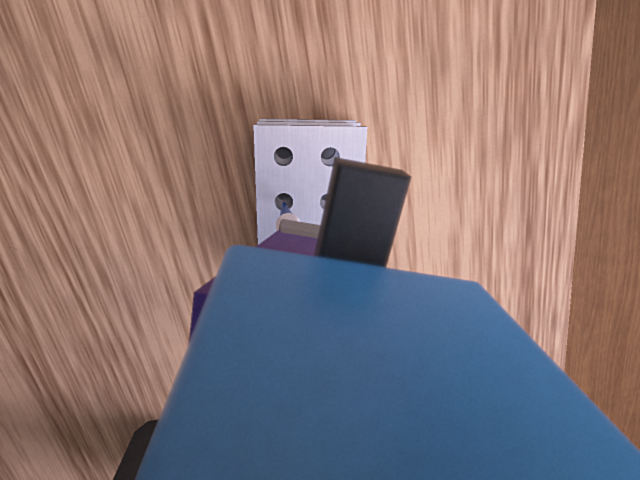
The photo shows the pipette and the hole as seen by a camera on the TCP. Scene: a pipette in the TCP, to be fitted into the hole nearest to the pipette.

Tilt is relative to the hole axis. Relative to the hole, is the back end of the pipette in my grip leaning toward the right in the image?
Yes

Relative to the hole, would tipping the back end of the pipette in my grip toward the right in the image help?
No

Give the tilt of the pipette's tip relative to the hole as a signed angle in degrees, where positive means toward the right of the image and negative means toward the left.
-4°

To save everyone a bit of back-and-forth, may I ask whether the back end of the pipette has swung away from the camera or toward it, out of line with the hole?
Toward

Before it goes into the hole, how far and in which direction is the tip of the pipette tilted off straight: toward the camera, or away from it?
2° away from the camera

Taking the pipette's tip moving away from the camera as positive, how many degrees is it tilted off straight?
2°
